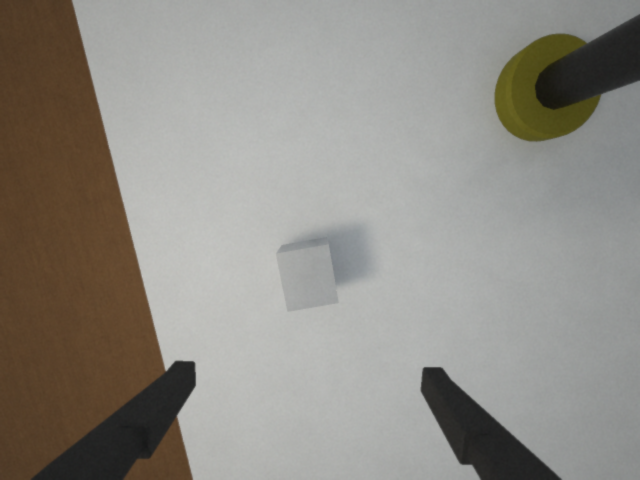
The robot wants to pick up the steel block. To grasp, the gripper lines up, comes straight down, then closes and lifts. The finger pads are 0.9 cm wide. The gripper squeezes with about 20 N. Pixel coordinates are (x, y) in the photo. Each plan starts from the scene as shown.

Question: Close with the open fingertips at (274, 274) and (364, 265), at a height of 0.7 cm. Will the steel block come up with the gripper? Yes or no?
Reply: Yes

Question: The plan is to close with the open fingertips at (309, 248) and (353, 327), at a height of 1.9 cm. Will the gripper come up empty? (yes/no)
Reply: yes

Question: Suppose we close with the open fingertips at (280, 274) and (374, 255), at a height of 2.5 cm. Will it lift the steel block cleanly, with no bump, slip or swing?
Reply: Yes.

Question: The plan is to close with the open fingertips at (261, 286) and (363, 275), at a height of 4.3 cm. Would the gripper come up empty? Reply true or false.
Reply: false

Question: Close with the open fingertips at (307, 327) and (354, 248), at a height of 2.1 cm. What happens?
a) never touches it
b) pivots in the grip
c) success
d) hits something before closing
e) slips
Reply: e

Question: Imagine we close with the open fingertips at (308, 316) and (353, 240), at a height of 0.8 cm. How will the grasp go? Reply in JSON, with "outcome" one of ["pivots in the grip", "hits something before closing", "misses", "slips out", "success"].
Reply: {"outcome": "slips out"}

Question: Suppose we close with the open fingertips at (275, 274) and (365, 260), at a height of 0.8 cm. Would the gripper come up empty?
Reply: No

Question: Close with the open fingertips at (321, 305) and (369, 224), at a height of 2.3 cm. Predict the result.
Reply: It slips out as the fingers close.

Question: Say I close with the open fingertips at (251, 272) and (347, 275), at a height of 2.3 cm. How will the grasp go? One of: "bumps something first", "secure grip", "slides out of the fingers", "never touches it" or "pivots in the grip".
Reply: secure grip

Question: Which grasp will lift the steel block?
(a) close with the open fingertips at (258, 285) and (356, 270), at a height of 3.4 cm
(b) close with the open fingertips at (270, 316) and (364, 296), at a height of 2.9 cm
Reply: (a)
